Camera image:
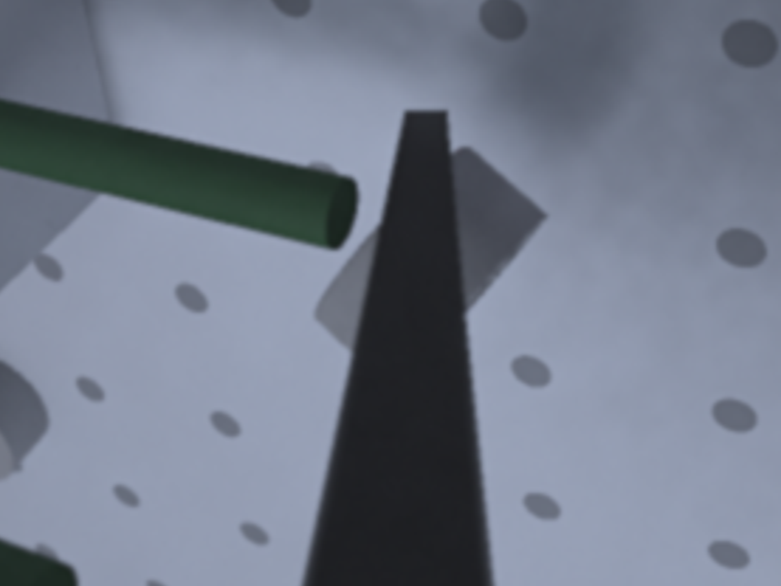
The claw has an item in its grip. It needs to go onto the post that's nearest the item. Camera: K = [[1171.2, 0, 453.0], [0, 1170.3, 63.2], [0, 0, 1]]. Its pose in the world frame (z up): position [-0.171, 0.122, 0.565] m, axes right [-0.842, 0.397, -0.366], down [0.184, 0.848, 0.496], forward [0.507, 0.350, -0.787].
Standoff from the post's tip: 8.0 mm
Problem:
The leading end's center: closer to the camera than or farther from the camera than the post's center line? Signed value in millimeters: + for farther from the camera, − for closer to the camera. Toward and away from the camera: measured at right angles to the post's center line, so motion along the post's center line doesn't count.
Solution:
-4.2
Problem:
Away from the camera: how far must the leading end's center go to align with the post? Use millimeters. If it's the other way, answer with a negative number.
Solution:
4.2
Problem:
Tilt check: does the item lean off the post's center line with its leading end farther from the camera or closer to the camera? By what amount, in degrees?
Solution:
Closer, 12°
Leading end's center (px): [392, 230]
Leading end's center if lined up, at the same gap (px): [406, 228]
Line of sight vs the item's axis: 83°
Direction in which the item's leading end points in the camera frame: [-0.74, -0.64, 0.18]
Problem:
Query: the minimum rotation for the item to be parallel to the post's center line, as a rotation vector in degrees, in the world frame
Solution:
[-4, -10, 29]
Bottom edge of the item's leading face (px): [315, 317]
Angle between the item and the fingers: 61°
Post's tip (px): [342, 213]
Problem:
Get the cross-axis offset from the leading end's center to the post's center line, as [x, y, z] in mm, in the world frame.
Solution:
[1.0, 2.2, -3.5]
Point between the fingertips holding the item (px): [432, 225]
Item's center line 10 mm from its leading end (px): [461, 293]
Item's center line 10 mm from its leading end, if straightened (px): [478, 251]
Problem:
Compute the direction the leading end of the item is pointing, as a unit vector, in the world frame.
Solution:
[0.60, -0.78, -0.19]
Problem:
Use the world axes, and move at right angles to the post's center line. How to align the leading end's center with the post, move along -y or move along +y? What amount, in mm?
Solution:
+y, 2.2 mm
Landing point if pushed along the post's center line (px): [327, 215]
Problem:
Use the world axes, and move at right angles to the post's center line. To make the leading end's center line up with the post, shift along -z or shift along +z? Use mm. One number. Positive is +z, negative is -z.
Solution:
-3.5
